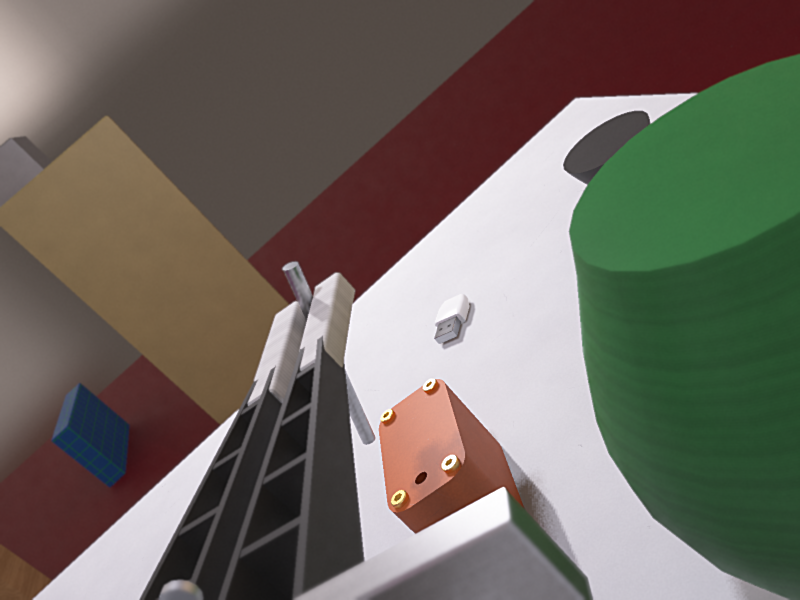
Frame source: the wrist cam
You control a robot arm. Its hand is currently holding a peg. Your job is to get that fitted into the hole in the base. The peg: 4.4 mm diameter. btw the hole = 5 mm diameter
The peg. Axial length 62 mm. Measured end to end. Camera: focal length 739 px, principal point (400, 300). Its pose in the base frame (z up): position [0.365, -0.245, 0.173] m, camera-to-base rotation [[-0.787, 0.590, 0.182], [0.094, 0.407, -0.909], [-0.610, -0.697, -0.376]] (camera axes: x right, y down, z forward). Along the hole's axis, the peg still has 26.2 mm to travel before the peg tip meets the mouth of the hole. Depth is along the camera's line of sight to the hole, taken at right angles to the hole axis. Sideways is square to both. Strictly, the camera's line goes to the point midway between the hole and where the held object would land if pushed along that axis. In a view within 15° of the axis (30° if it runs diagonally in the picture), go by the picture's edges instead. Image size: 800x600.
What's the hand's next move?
Tilt the peg's back end 17 deg to the left and 9 deg further from the camera, pivoting on its tip. Shift the peg 3.2 mm to the right and 4.8 mm further from the camera. Then push it straight in.
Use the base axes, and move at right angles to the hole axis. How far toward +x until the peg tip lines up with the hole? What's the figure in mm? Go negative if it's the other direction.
-1.2
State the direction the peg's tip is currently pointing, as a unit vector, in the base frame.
[0.32, -0.04, -0.95]
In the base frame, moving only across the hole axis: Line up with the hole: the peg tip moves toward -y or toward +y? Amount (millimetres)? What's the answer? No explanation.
5.6 mm -y
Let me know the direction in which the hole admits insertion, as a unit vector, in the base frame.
[0.00, 0.00, -1.00]
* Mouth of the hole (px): (421, 478)
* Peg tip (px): (368, 439)
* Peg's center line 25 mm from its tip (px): (339, 375)
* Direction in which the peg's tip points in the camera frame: [0.32, 0.83, 0.45]
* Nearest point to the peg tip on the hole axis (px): (370, 427)
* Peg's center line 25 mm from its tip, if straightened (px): (315, 386)
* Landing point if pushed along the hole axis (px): (420, 491)
